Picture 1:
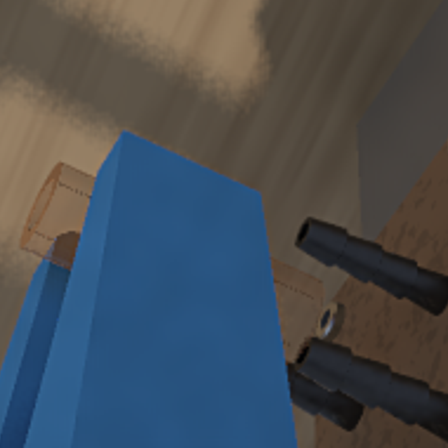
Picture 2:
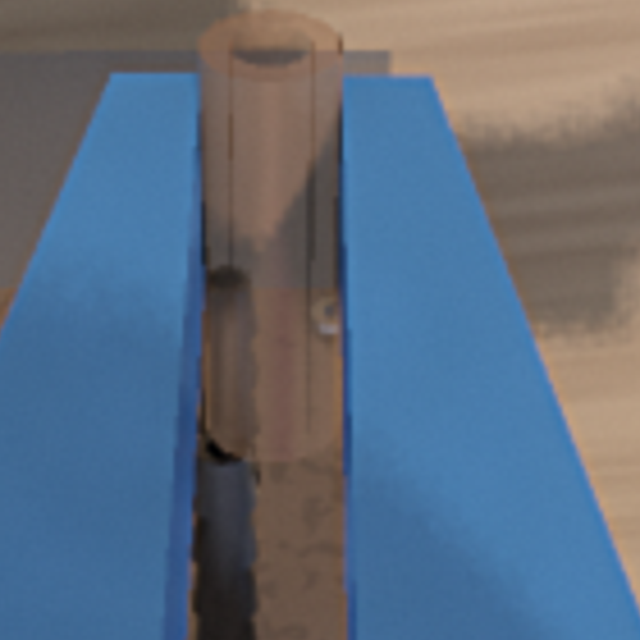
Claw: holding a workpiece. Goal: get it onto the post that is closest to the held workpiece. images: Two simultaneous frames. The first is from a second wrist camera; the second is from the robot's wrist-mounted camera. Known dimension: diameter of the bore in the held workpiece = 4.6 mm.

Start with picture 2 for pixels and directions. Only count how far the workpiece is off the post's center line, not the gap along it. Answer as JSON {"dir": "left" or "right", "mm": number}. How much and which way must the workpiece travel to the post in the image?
{"dir": "left", "mm": 3}
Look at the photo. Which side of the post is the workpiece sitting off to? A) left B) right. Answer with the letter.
B
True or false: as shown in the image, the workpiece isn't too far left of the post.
True
